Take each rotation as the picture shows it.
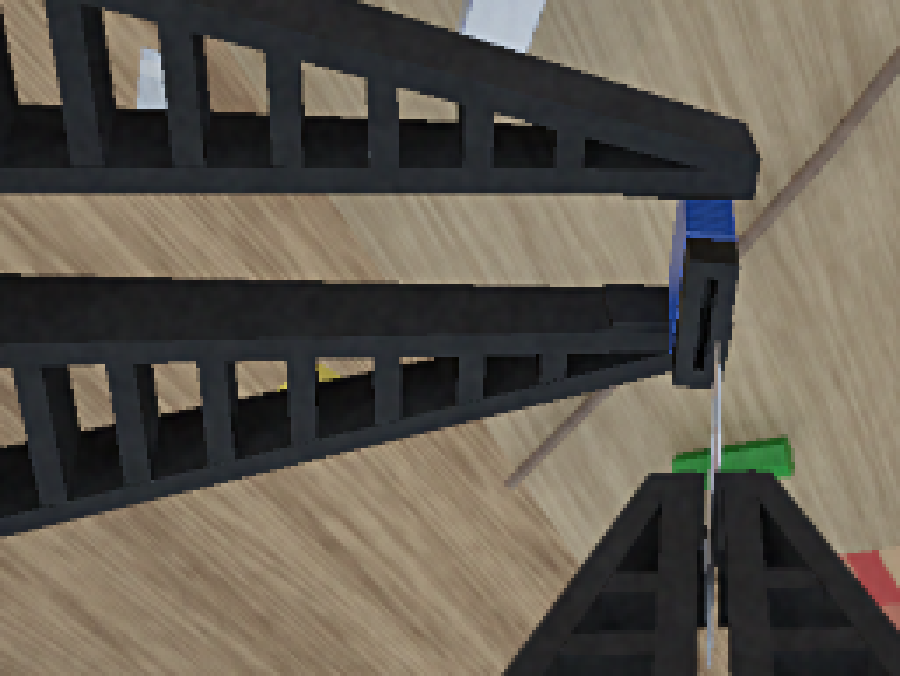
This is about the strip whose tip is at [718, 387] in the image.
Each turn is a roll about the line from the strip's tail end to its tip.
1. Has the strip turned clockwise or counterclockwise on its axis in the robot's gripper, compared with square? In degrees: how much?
0°
